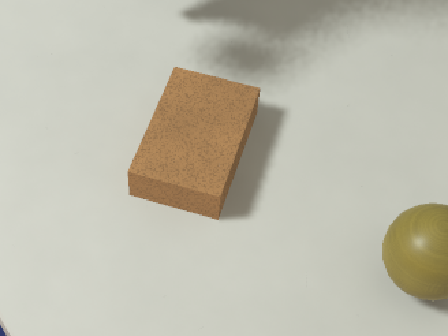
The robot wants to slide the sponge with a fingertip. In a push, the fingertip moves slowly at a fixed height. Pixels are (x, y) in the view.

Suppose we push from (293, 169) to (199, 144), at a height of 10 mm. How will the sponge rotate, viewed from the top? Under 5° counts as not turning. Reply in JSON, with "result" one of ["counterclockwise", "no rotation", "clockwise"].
{"result": "no rotation"}
